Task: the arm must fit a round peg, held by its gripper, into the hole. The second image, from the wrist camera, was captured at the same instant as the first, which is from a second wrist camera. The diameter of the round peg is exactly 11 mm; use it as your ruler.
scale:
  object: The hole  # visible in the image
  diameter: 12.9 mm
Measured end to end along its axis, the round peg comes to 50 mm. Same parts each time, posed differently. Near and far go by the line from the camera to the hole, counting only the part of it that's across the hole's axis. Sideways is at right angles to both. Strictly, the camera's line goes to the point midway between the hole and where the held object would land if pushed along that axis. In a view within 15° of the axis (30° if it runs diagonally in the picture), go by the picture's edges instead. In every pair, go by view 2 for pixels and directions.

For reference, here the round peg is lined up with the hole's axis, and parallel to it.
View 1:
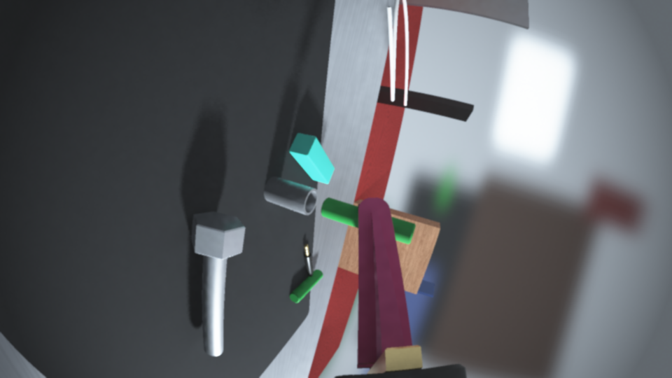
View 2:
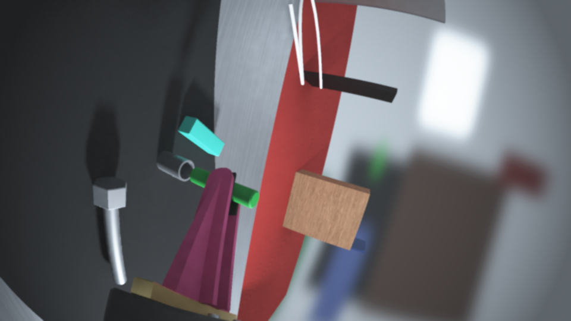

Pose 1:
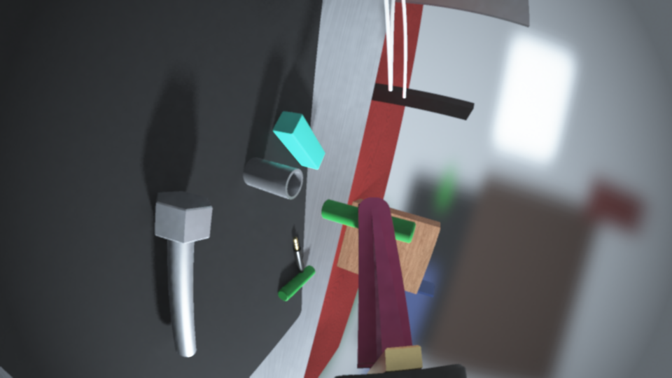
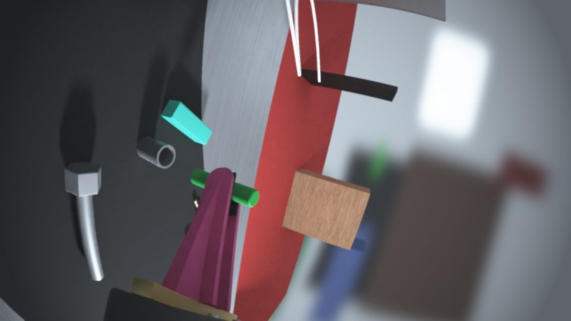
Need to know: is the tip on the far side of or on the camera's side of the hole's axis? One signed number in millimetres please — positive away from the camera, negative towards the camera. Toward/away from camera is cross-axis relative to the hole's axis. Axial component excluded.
+22
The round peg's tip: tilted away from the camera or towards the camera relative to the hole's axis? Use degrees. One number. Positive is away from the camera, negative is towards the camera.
+3
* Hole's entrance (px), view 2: (166, 156)
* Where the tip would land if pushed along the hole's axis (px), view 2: (185, 171)

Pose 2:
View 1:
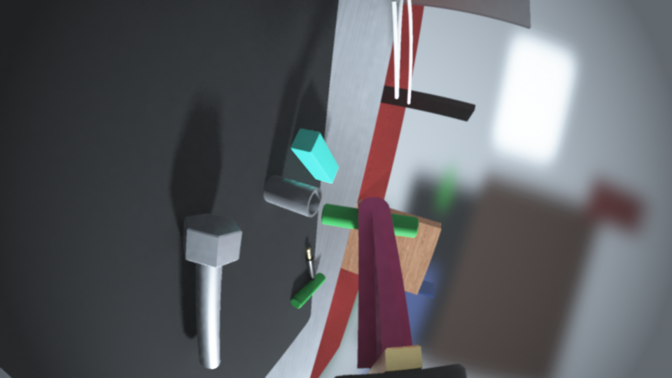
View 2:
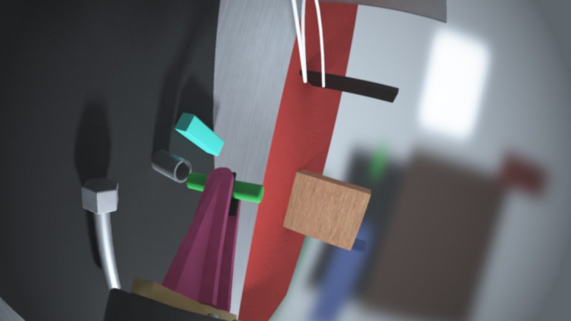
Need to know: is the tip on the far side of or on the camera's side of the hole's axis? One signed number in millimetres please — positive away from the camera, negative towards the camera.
+5
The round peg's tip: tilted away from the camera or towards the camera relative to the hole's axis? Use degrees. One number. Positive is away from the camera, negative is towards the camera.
-11
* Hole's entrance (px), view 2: (183, 171)
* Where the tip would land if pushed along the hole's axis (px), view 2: (185, 177)
